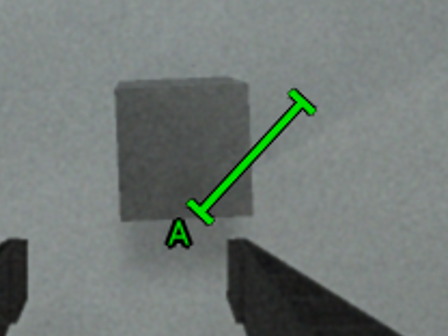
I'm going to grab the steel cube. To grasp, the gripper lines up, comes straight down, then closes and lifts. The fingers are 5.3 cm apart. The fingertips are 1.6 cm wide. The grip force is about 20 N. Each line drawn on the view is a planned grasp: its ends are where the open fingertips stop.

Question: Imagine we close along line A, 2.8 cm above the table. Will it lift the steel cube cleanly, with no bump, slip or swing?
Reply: No.
